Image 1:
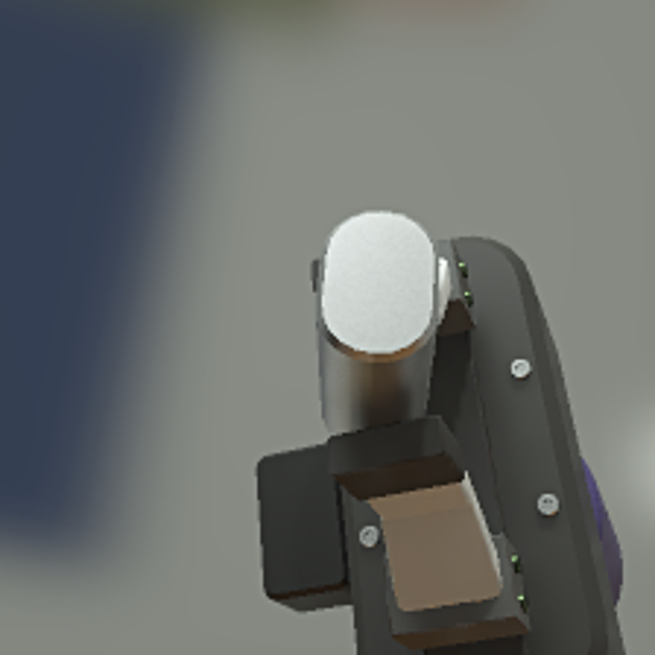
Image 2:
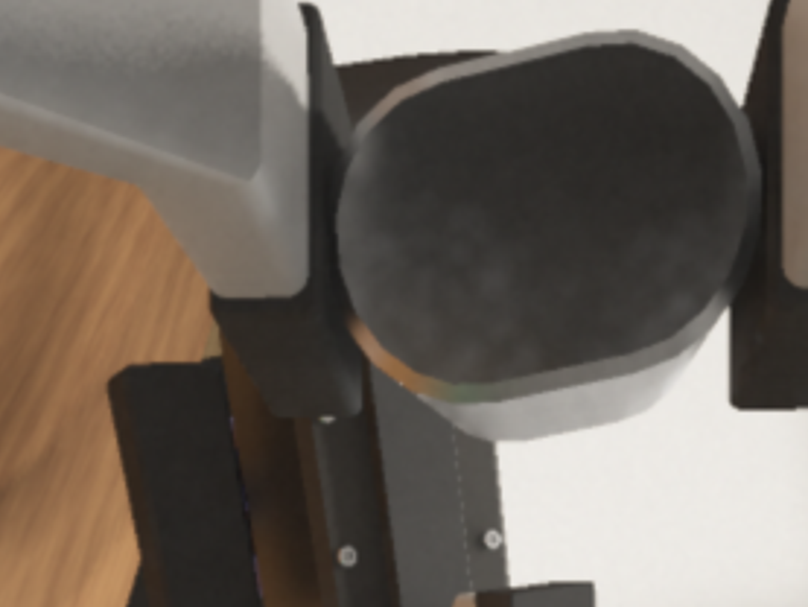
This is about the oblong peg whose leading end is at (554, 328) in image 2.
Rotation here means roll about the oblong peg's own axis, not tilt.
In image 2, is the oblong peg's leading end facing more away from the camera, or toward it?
away

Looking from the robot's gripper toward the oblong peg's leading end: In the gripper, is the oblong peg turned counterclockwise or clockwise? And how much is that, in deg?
counterclockwise, 10.0°

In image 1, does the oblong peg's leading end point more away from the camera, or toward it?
toward

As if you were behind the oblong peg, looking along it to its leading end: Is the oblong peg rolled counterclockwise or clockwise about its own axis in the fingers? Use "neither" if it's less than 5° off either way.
counterclockwise

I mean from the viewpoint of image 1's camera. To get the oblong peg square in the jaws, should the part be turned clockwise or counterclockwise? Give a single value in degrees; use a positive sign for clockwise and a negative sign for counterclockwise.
-10.0

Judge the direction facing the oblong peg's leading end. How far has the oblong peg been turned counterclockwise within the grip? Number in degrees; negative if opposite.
-10.0
